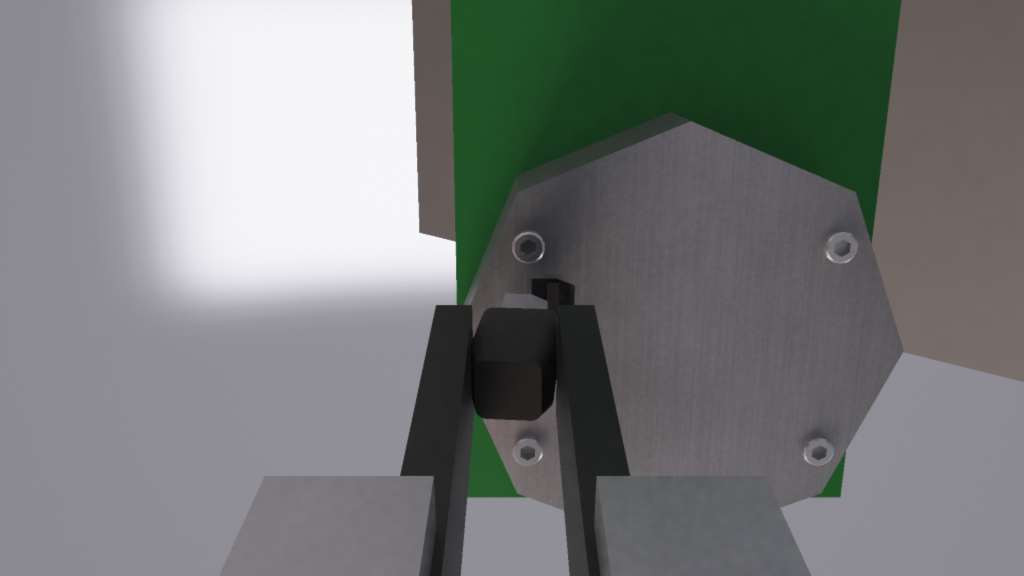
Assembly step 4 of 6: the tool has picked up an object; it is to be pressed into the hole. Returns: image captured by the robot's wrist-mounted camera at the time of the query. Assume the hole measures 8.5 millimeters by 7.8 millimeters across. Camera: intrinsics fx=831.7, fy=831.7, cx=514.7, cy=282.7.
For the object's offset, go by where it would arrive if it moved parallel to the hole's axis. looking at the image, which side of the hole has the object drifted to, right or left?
left
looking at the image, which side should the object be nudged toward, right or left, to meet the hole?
right
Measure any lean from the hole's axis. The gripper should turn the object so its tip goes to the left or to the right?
So the tip goes to the left.
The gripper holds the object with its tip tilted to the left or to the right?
The tip is tilted to the right.
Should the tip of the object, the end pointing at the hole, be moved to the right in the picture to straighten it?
No
